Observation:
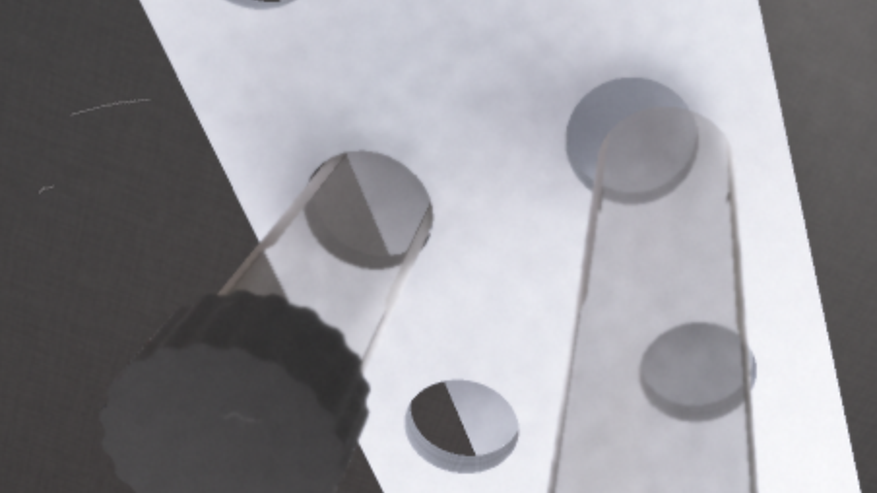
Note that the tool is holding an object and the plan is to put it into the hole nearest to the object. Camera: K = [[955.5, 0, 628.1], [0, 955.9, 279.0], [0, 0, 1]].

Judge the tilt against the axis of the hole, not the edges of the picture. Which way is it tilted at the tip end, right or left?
right
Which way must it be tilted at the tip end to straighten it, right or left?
left
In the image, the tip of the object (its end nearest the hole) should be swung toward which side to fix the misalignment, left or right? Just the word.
left
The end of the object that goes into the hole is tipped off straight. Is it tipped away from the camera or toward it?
toward
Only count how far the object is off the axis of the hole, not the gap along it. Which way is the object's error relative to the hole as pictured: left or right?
Right
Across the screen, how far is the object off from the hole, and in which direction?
5.6 mm to the right
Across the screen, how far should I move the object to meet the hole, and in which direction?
5.6 mm to the left
